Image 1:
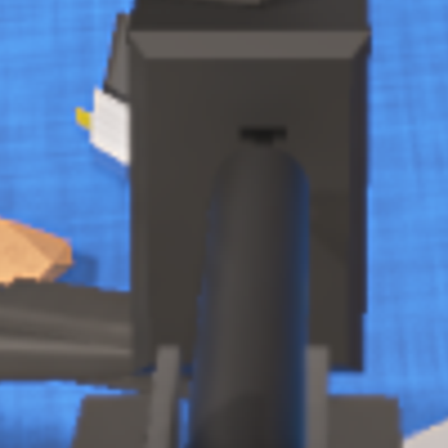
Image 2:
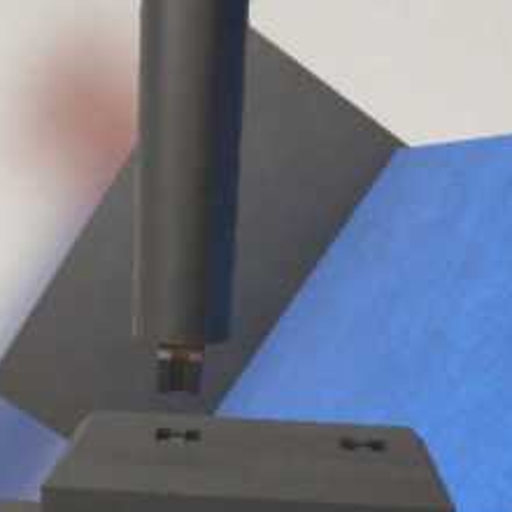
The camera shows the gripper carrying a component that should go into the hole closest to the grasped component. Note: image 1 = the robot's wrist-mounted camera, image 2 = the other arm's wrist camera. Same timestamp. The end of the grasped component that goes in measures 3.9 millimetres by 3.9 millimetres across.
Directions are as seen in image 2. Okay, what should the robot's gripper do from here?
It's lined up and straight, so slide it straight in.
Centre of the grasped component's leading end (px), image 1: (261, 168)
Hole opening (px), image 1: (263, 148)
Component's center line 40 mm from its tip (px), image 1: (248, 399)
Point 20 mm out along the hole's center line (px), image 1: (257, 247)
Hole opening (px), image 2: (178, 434)
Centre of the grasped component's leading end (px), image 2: (180, 389)
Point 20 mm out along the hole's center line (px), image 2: (186, 213)
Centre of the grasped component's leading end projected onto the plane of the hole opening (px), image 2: (178, 434)
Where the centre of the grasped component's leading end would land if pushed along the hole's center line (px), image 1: (263, 148)
